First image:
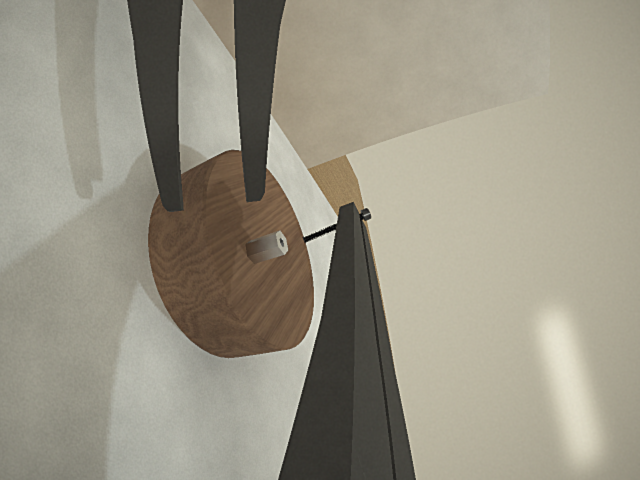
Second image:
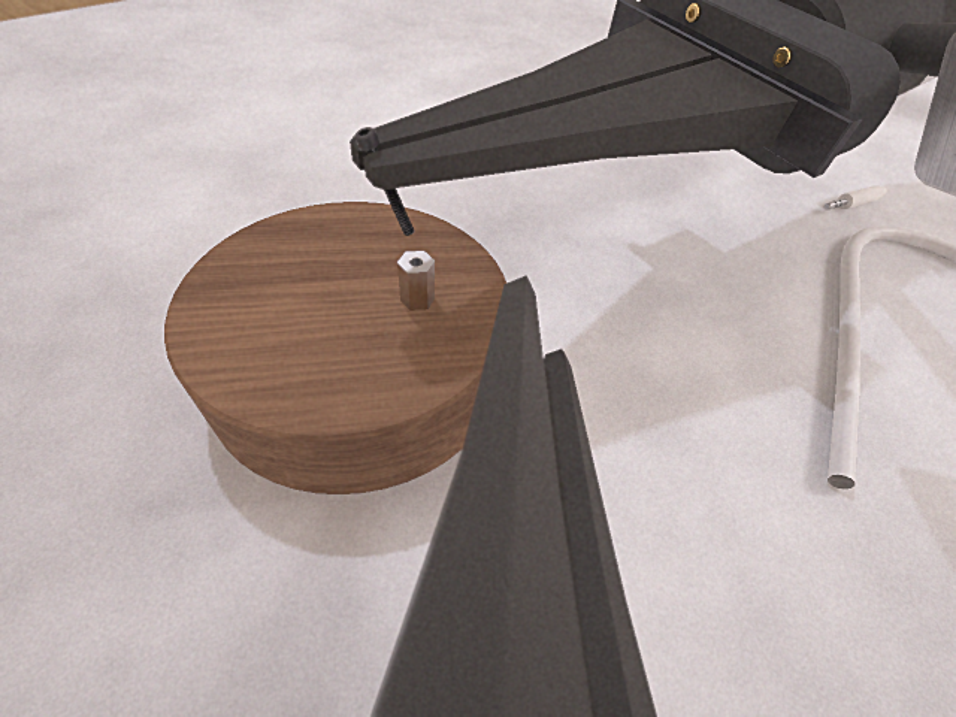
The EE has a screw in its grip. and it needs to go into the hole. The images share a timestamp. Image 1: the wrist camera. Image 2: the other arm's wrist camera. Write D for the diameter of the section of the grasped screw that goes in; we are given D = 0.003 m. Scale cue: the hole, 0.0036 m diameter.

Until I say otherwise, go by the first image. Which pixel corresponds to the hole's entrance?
(282, 242)
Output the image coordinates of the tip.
(303, 240)
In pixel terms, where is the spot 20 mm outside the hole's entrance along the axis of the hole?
(330, 226)
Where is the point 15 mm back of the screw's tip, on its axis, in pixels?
(339, 225)
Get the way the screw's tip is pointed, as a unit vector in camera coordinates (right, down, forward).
[-0.92, 0.38, -0.01]
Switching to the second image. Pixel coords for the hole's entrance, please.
(416, 261)
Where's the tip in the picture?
(409, 232)
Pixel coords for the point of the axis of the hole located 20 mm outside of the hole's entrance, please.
(413, 194)
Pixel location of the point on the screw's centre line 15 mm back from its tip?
(386, 182)
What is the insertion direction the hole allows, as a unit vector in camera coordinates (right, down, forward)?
[-0.08, 0.63, 0.77]
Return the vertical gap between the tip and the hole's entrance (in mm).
7.9
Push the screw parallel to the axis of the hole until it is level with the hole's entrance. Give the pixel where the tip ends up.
(410, 256)
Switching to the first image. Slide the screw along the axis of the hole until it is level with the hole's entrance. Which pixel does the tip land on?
(285, 246)
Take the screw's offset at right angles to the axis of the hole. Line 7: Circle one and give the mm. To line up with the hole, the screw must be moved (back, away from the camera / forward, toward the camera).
Forward, toward the camera, 1.7 mm
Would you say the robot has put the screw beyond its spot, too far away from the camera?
Yes
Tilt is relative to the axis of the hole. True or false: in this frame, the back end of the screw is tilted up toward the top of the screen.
True
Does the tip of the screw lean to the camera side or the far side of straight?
It leans to the camera side, by 17°.
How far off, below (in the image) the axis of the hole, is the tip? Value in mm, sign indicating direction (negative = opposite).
1.7
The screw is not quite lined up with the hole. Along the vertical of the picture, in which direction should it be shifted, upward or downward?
Upward
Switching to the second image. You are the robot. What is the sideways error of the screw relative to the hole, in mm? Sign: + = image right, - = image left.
-1.4 mm
